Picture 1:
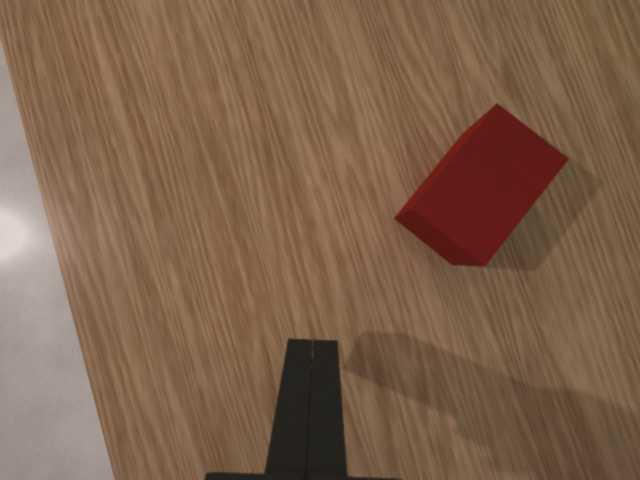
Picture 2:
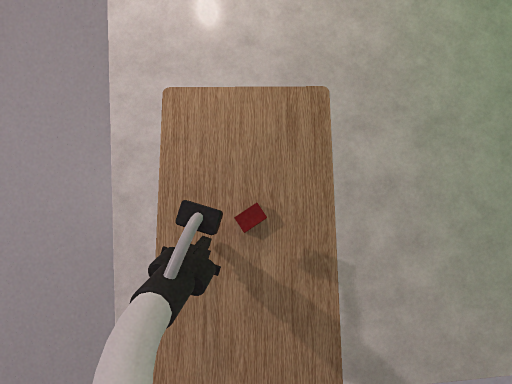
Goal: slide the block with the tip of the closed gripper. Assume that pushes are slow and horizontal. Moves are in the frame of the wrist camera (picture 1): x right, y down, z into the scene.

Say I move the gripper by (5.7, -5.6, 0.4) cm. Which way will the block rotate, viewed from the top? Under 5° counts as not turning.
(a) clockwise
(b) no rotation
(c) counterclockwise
b
